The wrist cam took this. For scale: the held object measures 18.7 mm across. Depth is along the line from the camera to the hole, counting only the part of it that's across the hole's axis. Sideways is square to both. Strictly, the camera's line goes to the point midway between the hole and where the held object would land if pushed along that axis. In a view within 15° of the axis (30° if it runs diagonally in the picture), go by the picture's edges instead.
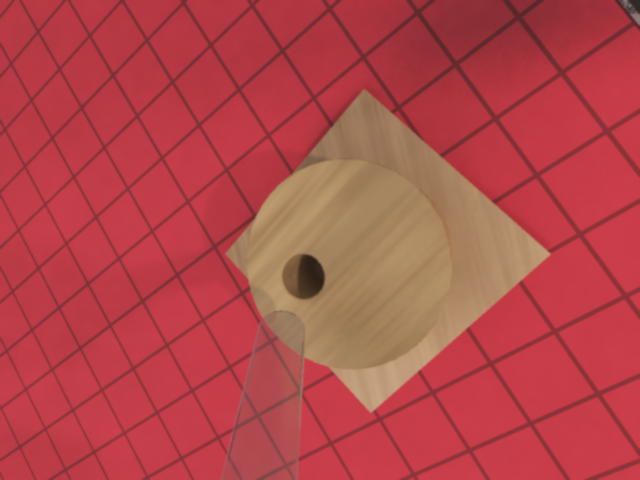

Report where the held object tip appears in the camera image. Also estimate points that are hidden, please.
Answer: [282, 329]
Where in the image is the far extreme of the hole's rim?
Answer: [284, 286]
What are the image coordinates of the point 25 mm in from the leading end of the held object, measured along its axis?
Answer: [275, 371]
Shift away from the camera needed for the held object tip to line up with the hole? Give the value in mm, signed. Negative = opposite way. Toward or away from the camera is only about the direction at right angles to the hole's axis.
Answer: -8.5
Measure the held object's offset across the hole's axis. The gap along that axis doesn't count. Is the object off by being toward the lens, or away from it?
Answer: Away from the lens, 8.5 mm.
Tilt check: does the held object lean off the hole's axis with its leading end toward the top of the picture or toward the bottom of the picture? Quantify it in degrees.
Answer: 24° up
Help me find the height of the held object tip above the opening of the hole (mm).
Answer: 23.8
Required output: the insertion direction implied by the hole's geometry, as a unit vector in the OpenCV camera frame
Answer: [0.31, -0.05, 0.95]
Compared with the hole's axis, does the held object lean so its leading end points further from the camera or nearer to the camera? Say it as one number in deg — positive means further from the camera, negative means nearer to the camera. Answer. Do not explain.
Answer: 7
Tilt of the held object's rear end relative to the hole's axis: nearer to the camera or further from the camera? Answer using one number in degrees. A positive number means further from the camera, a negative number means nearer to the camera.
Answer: -7
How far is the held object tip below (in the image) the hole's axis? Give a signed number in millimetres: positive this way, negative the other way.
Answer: 15.9
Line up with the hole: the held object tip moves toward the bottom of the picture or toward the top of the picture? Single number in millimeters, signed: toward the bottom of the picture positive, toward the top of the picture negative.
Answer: -15.9
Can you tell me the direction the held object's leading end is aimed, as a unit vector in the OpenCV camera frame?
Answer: [0.00, -0.36, 0.93]
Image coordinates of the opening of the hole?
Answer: [302, 276]
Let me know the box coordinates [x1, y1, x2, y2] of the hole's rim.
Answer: [281, 254, 324, 299]
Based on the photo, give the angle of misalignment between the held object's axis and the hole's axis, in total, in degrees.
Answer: 25
